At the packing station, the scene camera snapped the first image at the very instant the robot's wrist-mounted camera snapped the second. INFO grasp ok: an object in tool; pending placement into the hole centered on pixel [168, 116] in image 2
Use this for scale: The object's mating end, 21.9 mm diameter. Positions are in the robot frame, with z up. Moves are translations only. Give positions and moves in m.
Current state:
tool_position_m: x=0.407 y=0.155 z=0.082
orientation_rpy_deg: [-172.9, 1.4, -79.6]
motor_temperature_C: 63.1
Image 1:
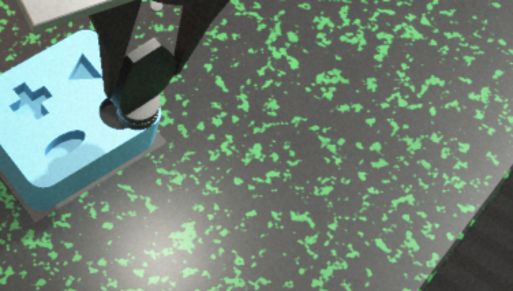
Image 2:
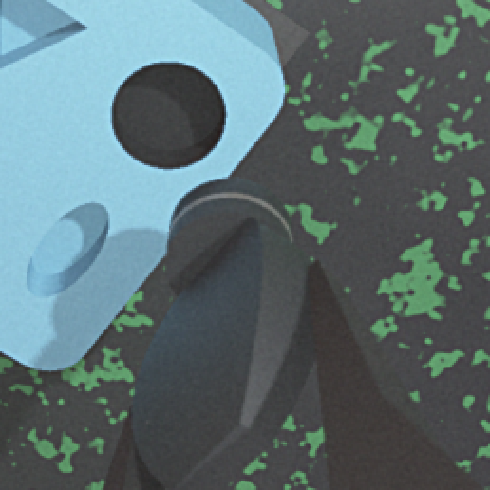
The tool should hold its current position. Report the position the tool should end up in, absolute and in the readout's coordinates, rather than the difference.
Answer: x=0.407 y=0.155 z=0.082
